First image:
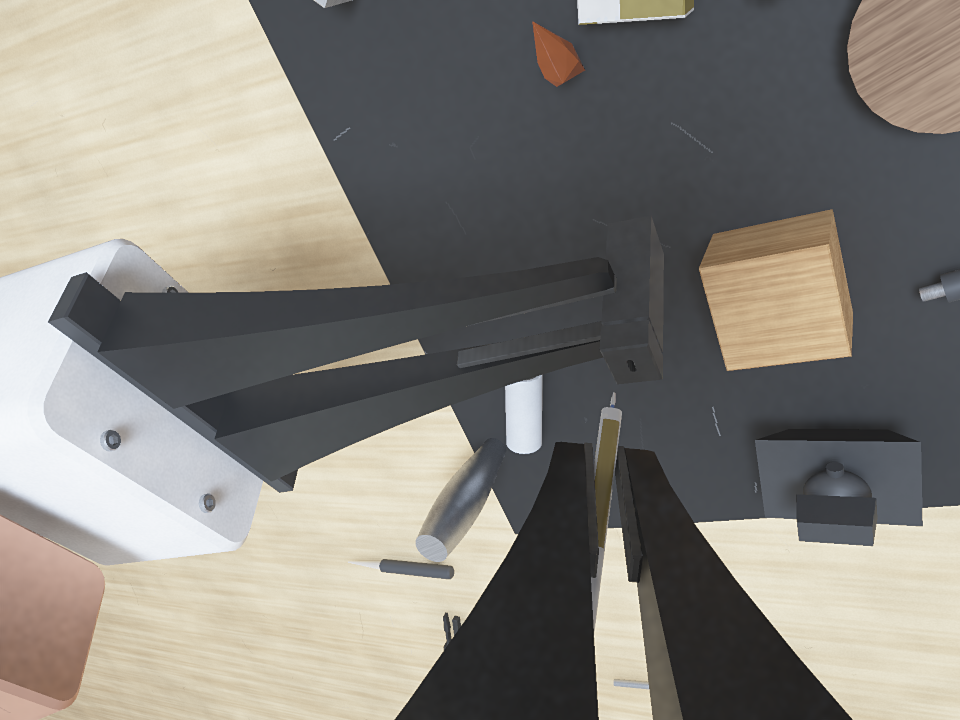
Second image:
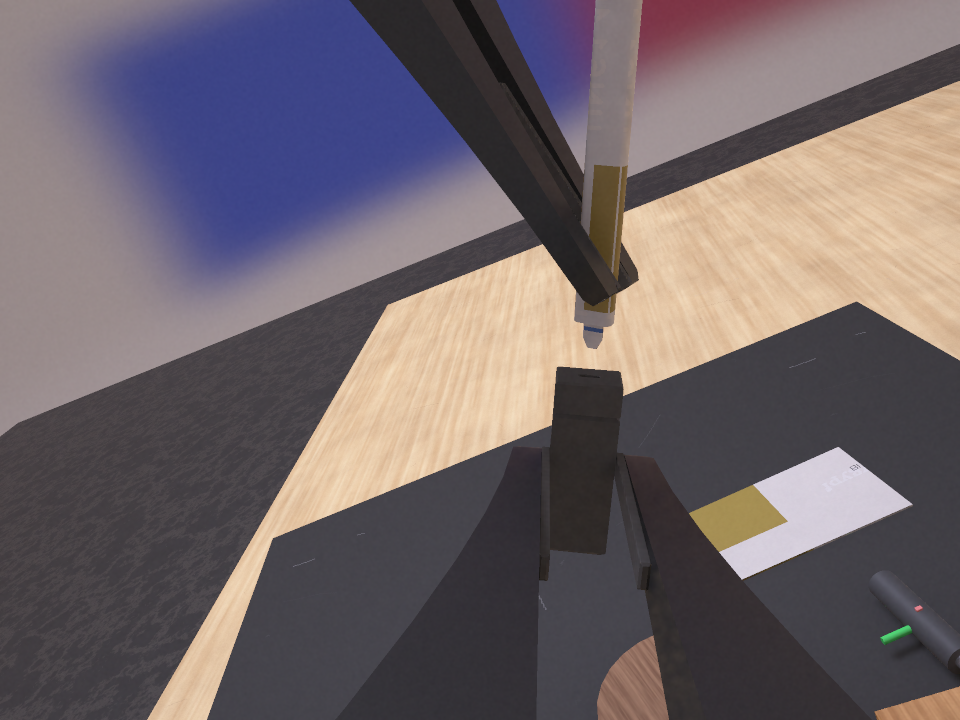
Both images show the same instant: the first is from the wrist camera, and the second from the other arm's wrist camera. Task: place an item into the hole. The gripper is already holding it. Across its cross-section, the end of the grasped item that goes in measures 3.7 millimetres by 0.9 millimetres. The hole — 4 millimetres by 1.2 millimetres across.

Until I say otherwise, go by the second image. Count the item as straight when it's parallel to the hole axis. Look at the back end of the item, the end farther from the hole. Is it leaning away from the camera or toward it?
Toward it
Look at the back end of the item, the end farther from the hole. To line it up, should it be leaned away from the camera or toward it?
Away
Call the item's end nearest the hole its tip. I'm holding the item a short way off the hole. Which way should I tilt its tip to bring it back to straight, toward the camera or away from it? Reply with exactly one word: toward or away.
toward
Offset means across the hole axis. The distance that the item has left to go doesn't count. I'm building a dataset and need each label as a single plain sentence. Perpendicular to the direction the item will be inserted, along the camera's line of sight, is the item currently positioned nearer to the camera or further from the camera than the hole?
It is positioned nearer to the camera.
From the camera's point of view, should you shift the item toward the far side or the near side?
The far side
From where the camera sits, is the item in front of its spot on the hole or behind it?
in front
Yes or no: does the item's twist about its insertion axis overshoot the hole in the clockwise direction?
Yes
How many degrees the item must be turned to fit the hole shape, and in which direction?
20° counterclockwise
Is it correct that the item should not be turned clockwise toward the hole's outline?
Yes
